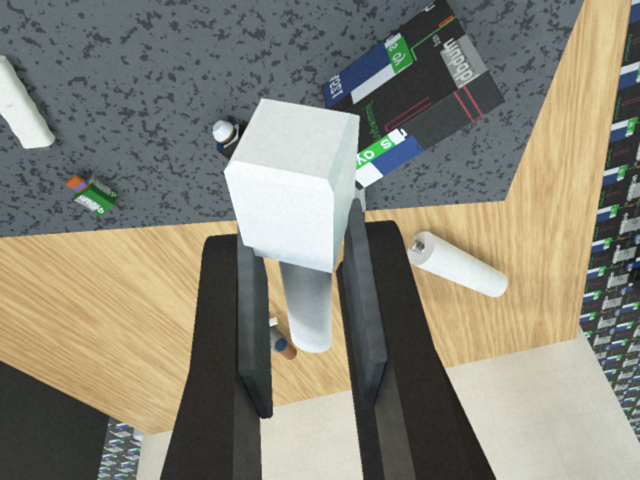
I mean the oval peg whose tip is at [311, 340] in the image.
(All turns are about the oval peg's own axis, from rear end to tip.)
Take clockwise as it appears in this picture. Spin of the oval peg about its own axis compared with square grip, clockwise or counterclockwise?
clockwise
